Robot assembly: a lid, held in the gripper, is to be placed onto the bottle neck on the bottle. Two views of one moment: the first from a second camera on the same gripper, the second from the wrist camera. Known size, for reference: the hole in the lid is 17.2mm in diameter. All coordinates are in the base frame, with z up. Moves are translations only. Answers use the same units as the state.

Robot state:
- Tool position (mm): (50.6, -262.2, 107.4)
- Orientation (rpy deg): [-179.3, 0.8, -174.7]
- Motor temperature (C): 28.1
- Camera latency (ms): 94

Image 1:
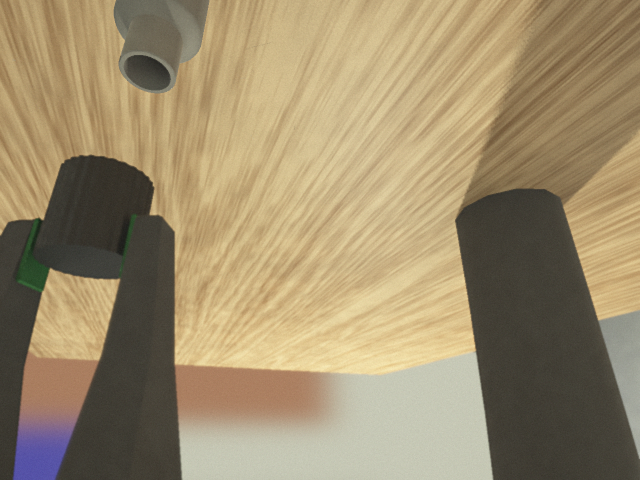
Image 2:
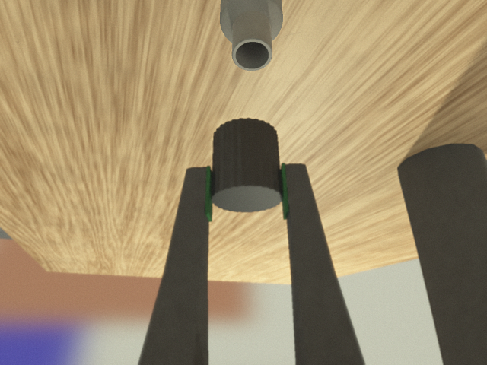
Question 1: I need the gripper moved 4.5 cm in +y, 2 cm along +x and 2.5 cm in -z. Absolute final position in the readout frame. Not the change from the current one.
(70.6, -217.2, 82.4)
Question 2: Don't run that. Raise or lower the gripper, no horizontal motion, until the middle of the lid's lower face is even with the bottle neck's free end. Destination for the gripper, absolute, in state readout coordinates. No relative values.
(50.6, -262.2, 70.6)
